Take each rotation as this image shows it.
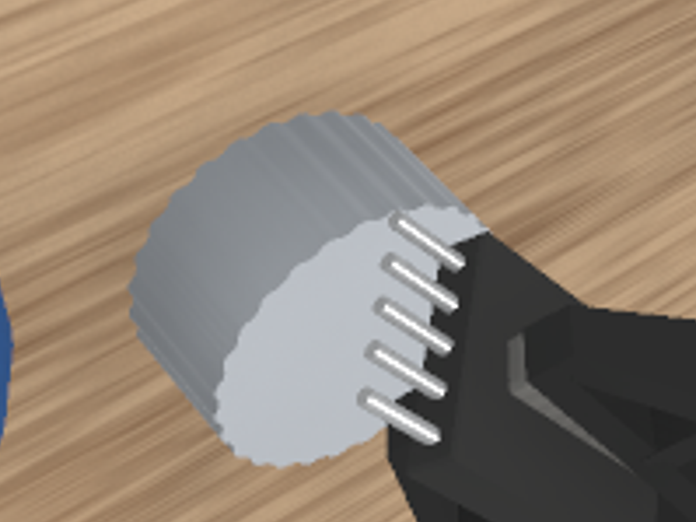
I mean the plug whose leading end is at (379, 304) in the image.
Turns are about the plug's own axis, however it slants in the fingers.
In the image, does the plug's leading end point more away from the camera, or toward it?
Toward
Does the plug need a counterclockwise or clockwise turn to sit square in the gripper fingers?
Counterclockwise
